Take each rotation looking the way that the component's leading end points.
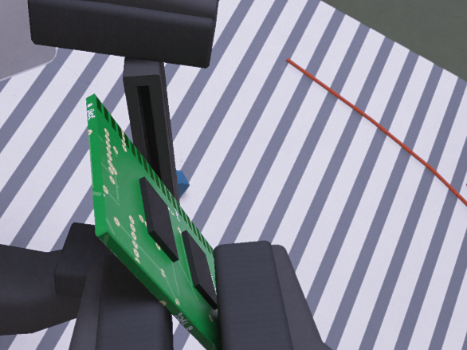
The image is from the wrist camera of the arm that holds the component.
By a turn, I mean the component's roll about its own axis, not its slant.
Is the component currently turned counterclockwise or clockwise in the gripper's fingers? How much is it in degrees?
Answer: Counterclockwise, 23 deg
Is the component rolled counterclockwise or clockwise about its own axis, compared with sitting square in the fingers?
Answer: Counterclockwise
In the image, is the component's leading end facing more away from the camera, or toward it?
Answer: Away
